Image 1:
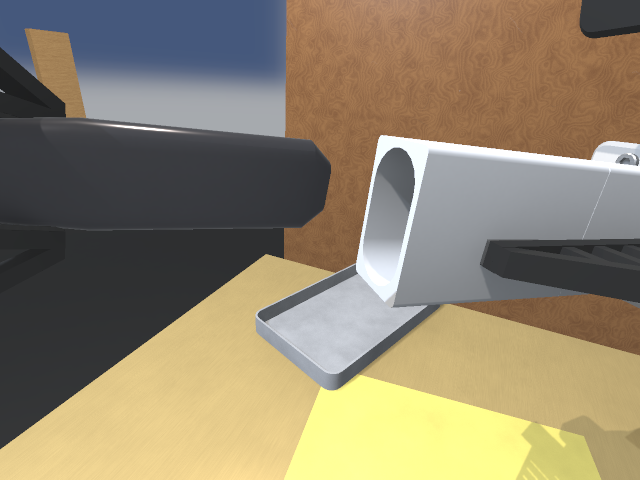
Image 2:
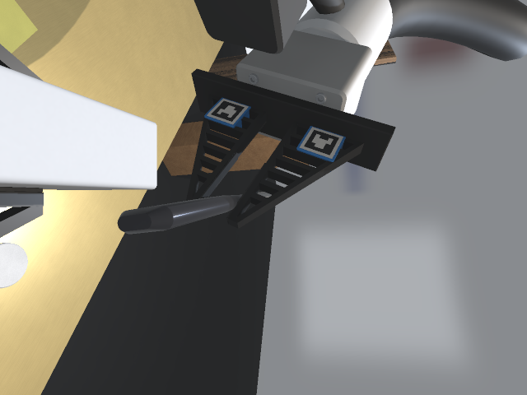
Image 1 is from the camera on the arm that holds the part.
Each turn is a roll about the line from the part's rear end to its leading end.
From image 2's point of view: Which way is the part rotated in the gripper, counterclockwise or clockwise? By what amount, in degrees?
counterclockwise, 29 deg
